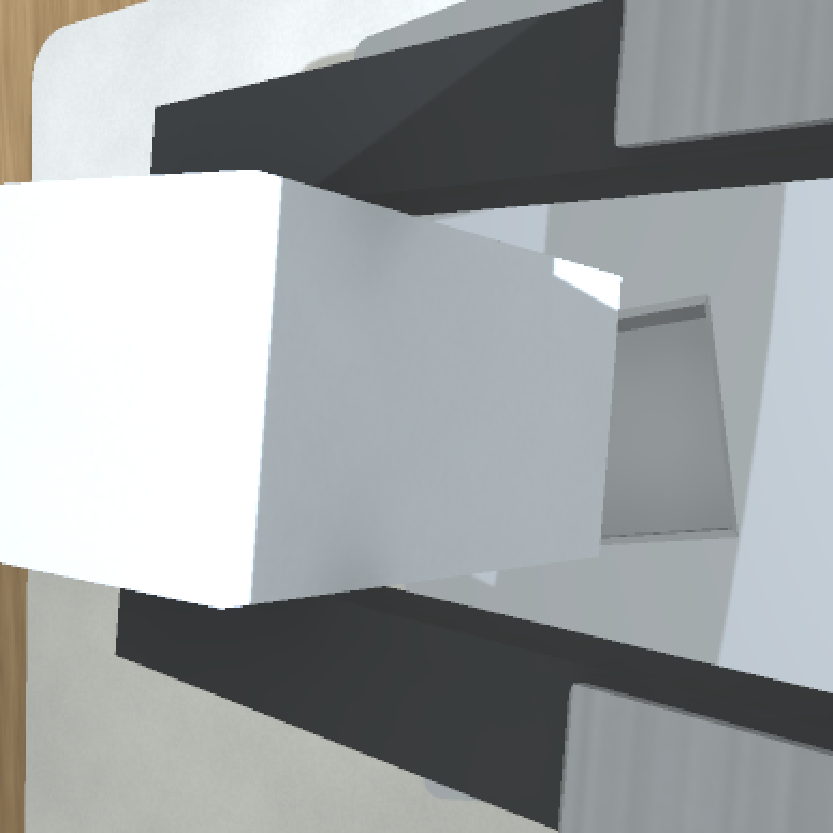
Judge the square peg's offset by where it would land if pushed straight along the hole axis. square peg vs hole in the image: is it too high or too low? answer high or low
high
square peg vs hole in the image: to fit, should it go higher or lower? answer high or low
low
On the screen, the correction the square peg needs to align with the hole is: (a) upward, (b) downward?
(b) downward
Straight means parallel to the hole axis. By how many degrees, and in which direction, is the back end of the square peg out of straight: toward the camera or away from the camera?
2.4°, toward the camera
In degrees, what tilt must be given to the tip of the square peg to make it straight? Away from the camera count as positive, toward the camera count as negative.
-2.4°
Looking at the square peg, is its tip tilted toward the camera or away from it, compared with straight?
away
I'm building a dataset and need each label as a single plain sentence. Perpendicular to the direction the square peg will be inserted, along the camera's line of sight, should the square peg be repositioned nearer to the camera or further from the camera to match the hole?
It should be repositioned further from the camera.
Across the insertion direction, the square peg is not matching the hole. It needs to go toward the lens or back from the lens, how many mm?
Back from the lens, 4.5 mm.
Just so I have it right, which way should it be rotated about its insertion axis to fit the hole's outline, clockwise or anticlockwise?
Anticlockwise
